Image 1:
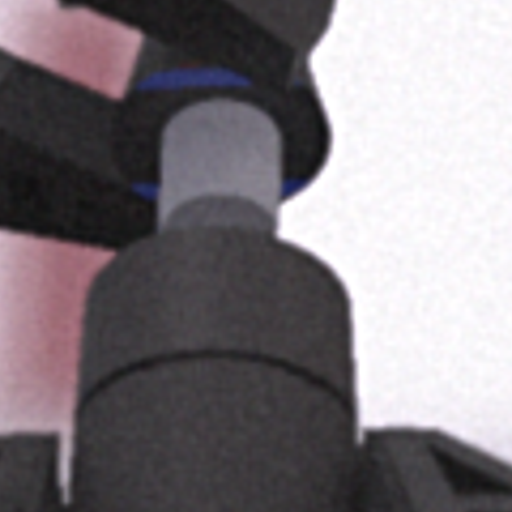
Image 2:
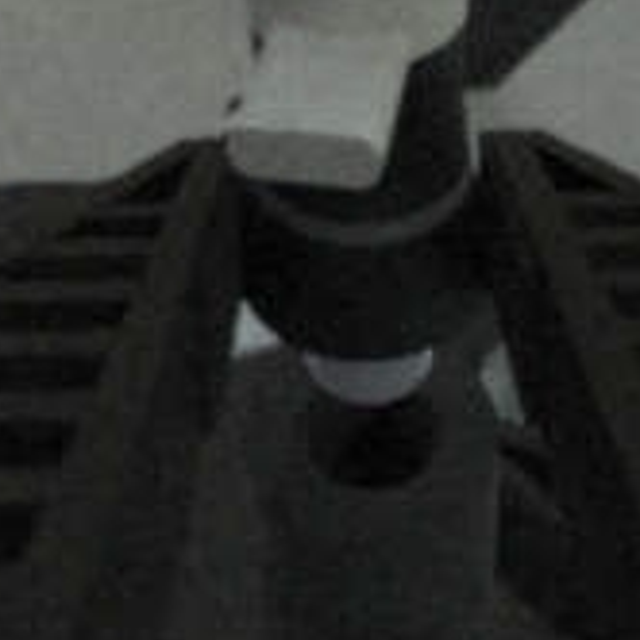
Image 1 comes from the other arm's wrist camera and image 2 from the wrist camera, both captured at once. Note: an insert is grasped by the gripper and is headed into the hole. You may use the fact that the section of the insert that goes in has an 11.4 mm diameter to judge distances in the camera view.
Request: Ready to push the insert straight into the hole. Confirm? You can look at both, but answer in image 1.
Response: Yes. It's lined up and straight, so guide it straight in.
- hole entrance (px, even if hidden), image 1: (217, 315)
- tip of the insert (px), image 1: (219, 232)
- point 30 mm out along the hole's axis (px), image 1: (221, 86)
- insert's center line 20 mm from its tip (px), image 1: (221, 86)
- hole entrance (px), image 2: (371, 427)
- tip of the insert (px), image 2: (368, 355)
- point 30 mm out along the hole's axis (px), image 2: (363, 192)
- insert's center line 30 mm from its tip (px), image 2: (359, 98)
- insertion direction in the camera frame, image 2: [0.05, 0.83, 0.55]
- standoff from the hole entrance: 10 mm
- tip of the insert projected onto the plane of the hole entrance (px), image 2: (371, 427)
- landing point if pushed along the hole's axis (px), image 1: (218, 316)
